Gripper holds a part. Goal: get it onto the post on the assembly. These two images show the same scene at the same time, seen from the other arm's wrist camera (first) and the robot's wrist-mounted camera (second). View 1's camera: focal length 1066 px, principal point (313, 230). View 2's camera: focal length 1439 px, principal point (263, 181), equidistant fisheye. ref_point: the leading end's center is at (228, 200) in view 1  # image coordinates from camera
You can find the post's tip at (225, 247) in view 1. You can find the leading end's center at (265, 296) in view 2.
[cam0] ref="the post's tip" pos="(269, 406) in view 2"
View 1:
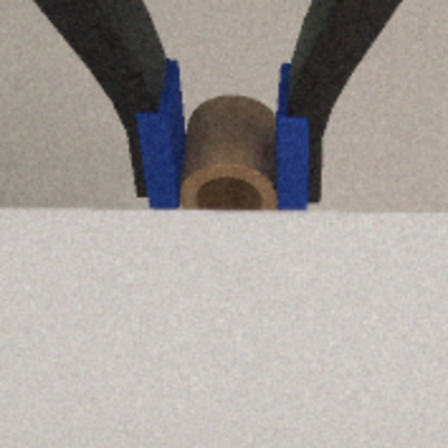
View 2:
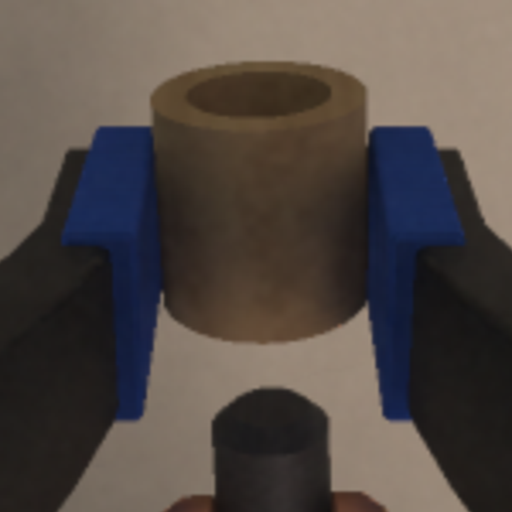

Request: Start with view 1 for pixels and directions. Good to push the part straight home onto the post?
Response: Yes. It's lined up and straight, so slide it straight on.
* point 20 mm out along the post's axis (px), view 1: (231, 170)
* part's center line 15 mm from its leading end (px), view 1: (233, 146)
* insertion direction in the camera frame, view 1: [0.00, 0.74, -0.67]
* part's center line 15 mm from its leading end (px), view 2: (260, 144)
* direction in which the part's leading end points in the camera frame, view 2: [0.03, 0.93, 0.38]
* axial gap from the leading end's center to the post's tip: 11.9 mm
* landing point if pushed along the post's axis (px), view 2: (269, 406)
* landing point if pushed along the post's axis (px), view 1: (225, 247)

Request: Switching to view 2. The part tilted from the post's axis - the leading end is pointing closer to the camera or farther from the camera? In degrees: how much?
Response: 0°
